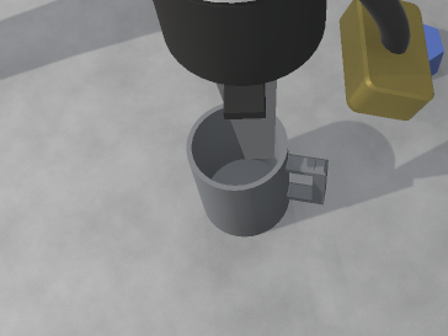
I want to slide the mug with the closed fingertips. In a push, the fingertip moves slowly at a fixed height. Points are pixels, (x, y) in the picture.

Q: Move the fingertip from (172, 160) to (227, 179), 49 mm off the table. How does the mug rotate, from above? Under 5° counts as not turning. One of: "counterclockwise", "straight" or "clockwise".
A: counterclockwise
